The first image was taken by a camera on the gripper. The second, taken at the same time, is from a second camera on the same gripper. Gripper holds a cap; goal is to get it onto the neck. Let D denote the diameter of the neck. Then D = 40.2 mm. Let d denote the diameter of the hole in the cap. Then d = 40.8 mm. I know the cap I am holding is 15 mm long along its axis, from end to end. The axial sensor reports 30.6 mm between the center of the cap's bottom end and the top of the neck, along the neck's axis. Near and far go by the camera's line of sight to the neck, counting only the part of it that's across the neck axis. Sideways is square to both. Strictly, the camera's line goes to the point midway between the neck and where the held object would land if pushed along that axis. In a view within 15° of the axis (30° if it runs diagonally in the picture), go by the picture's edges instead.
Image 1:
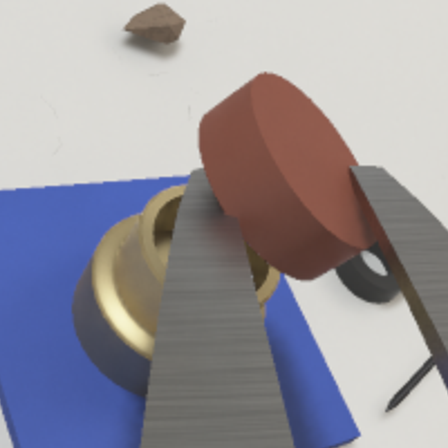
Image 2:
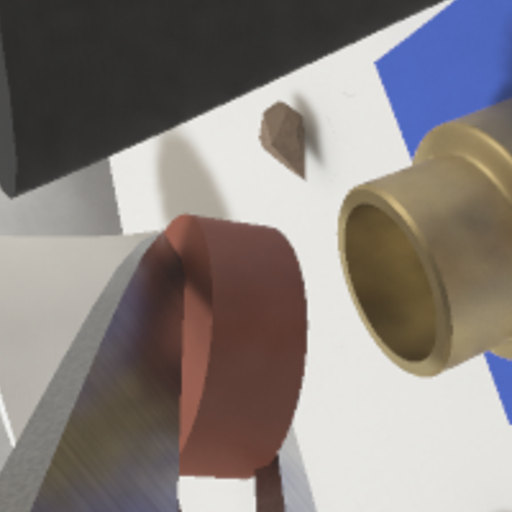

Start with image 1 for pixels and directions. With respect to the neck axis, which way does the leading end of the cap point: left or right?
left
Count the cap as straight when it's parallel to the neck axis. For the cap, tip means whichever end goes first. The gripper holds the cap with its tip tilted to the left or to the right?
The tip is tilted to the left.
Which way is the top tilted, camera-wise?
Away from the camera.
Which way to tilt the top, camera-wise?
Toward the camera.
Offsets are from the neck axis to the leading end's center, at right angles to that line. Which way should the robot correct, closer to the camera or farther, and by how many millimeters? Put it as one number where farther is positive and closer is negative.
+5 mm
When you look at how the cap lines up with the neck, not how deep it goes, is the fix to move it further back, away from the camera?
Yes
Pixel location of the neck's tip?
(212, 245)
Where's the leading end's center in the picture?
(265, 193)
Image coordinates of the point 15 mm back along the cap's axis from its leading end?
(317, 158)
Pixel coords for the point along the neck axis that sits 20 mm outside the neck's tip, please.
(245, 199)
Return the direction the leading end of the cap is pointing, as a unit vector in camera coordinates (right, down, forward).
[-0.72, 0.53, 0.45]
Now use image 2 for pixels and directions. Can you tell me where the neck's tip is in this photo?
(387, 284)
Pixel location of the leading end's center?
(252, 352)
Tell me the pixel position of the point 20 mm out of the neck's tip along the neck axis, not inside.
(292, 320)
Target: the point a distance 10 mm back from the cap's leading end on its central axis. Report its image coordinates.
(196, 347)
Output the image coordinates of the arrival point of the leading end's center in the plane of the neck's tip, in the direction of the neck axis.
(404, 294)
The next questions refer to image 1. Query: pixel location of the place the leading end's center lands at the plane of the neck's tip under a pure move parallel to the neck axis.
(212, 264)
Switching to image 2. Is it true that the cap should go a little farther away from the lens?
Yes
